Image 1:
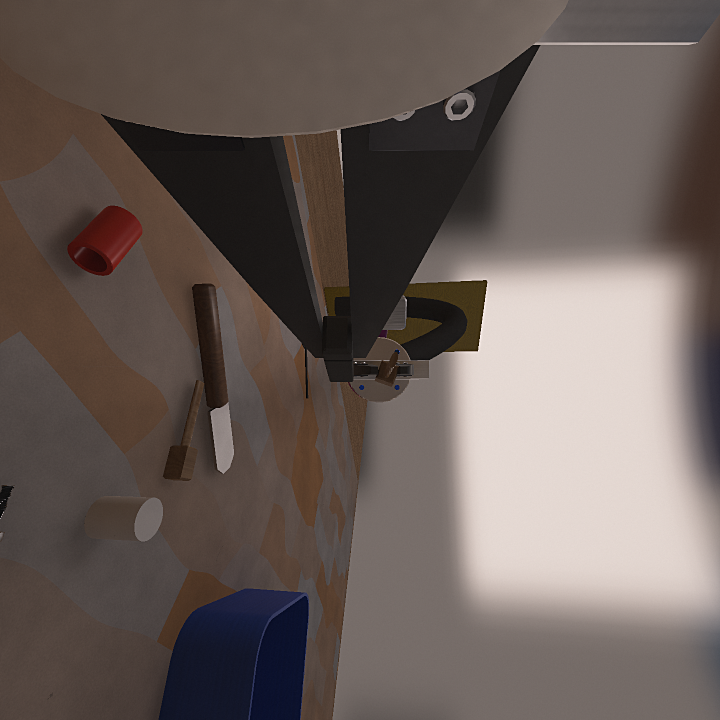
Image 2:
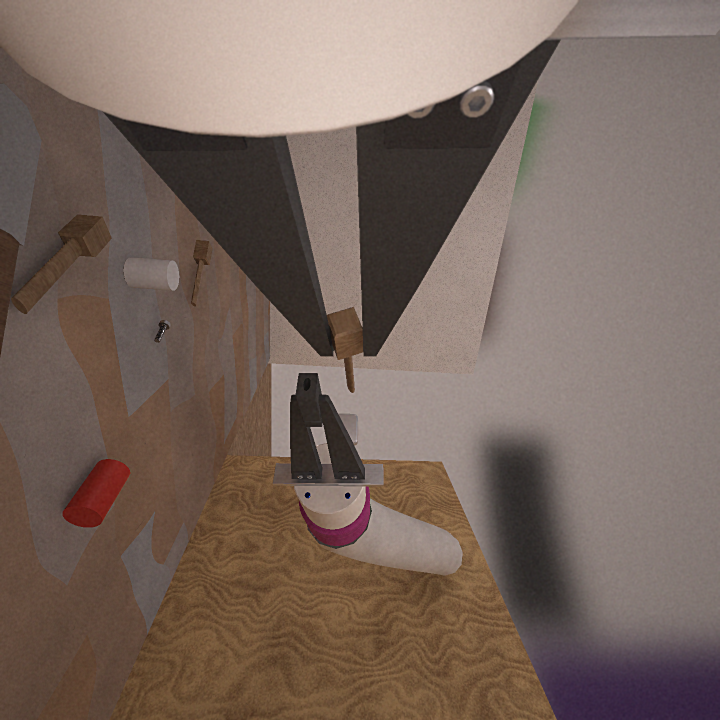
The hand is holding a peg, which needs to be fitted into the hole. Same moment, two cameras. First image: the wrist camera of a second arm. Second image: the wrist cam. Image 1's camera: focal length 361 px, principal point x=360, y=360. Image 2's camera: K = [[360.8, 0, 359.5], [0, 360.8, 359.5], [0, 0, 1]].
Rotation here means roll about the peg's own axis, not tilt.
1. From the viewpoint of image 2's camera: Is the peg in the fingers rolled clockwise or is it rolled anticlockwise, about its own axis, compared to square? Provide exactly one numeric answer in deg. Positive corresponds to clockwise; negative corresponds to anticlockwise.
-20

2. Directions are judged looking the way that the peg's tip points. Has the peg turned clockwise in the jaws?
no
